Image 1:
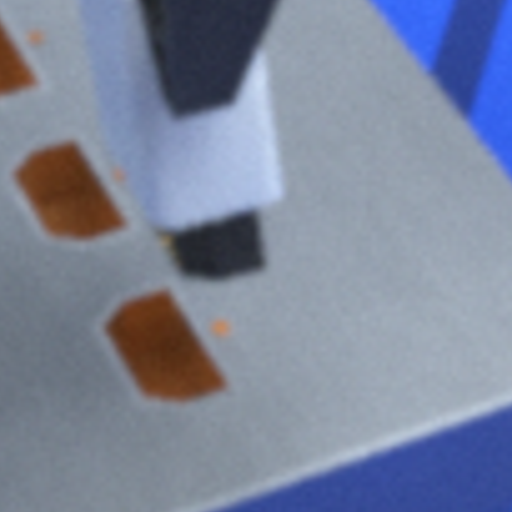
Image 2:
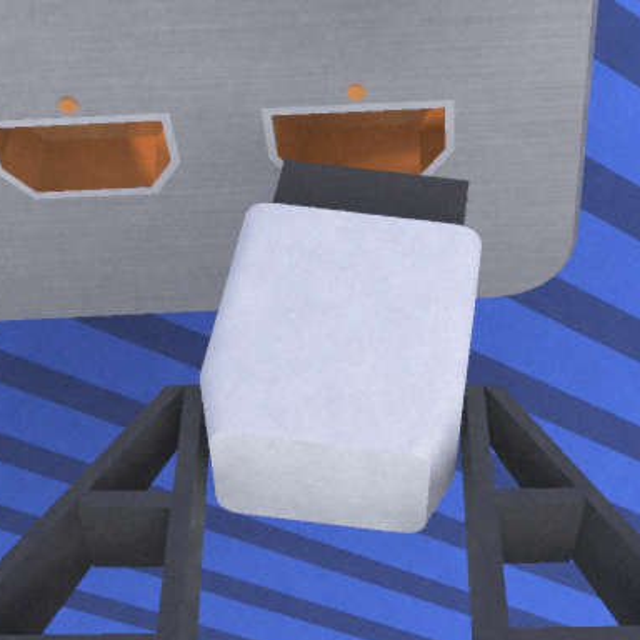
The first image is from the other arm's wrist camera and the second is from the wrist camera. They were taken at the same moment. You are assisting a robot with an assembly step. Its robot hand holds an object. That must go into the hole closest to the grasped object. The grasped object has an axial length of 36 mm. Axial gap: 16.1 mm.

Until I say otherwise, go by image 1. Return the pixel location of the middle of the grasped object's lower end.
(202, 239)
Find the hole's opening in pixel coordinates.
(160, 349)
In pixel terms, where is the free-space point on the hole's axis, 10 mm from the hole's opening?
(151, 286)
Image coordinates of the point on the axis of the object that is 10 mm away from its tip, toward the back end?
(190, 163)
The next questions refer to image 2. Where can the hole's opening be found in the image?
(361, 145)
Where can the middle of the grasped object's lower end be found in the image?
(376, 201)
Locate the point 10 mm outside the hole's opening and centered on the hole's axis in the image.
(362, 205)
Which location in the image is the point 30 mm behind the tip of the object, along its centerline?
(330, 432)
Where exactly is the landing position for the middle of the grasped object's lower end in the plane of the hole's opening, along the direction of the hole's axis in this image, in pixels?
(373, 101)
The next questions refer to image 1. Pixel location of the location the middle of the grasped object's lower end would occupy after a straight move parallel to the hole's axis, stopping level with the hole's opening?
(214, 342)
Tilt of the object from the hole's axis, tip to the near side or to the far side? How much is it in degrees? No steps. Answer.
near side, 8°
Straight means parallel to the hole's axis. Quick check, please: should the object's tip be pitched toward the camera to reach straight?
No
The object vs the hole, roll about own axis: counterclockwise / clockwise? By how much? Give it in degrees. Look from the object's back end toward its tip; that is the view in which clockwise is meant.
clockwise, 4°
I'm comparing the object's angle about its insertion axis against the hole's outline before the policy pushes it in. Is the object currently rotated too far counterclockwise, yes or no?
No.
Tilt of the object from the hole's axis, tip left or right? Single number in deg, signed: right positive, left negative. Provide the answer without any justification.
2
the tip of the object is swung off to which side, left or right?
right
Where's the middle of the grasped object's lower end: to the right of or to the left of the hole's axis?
right
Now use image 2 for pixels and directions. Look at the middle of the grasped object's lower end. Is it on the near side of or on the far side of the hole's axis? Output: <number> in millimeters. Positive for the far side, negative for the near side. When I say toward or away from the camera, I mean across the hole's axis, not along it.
-6.2
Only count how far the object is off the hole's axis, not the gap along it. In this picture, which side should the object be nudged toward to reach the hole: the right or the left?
It should be nudged toward the left.
